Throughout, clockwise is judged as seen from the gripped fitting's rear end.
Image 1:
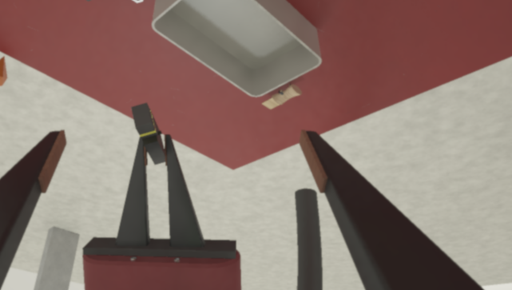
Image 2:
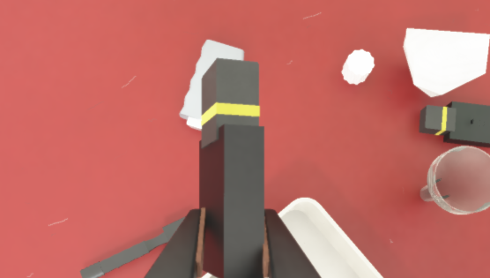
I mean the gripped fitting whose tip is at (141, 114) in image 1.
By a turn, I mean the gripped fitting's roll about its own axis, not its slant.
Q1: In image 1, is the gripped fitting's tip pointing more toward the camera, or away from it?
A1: Toward
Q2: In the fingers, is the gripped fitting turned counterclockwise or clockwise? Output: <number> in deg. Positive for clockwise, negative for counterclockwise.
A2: 17
